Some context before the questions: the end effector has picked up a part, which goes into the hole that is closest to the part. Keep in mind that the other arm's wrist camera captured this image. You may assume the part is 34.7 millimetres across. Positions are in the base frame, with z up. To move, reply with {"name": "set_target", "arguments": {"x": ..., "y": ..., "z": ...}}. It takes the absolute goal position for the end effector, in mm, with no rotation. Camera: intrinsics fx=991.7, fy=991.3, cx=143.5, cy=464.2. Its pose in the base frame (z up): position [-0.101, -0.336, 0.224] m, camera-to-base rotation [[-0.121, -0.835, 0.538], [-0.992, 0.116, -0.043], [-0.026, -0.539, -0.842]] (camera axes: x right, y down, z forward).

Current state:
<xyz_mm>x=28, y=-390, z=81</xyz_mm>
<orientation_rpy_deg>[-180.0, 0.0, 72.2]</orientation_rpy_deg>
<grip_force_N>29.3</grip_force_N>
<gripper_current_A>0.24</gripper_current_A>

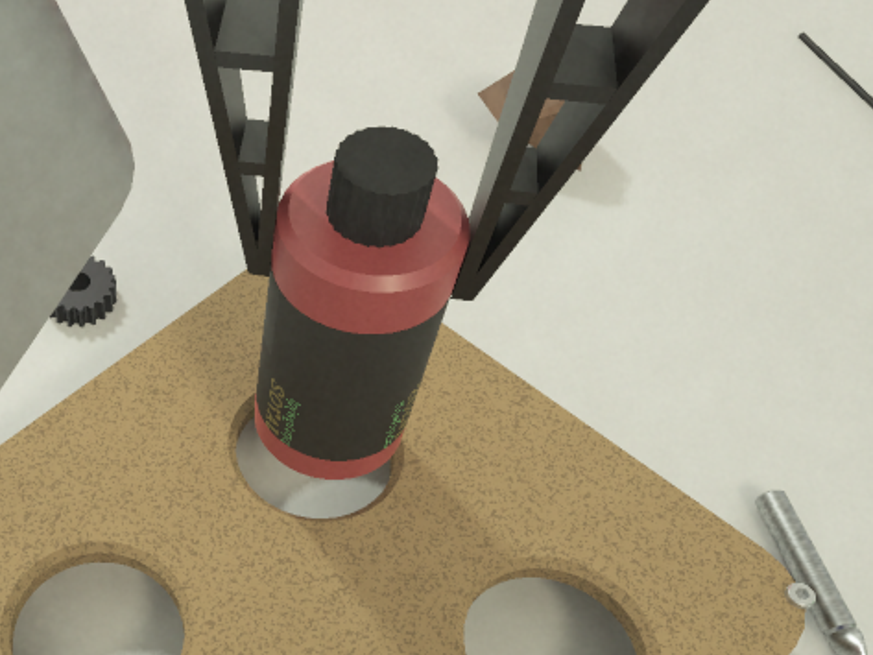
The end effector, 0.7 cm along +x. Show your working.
Now at x=28, y=-390, z=81
Move by x=7, y=0, z=0
x: 28 + 7 = 35
y: -390 + 0 = -390
z: 81 + 0 = 81
Answer: {"name": "set_target", "arguments": {"x": 35, "y": -390, "z": 81}}

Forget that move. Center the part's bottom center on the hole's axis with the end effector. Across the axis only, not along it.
{"name": "set_target", "arguments": {"x": 29, "y": -389, "z": 81}}
